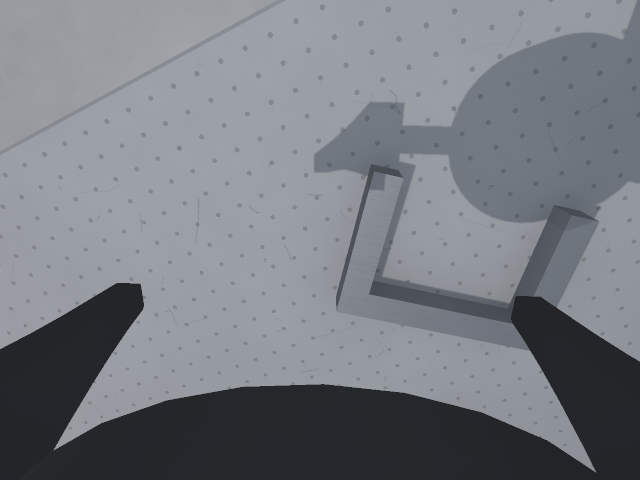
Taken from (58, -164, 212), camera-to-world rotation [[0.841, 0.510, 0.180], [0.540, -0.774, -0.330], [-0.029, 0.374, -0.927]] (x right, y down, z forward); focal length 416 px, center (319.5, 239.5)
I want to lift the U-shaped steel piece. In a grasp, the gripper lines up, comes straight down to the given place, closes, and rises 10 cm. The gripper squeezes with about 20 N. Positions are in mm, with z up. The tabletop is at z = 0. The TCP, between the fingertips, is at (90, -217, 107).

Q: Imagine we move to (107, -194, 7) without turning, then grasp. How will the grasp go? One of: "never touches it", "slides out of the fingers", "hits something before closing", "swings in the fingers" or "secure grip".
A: swings in the fingers
